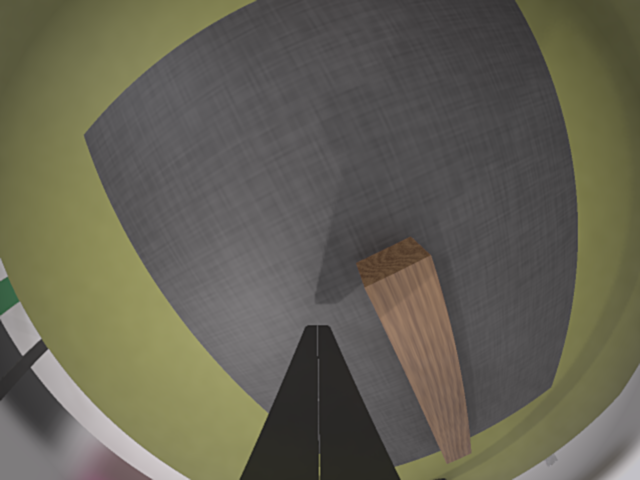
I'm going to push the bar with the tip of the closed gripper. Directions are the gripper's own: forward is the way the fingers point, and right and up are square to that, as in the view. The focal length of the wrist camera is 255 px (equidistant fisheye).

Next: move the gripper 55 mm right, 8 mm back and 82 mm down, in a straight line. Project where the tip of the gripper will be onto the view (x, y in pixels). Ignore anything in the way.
(399, 417)

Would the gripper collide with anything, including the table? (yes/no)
no

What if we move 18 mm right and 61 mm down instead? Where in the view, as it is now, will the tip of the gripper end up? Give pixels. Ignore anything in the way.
(347, 396)

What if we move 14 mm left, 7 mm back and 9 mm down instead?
(289, 350)

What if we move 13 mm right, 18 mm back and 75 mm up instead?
(363, 163)

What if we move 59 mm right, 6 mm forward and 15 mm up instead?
(437, 289)
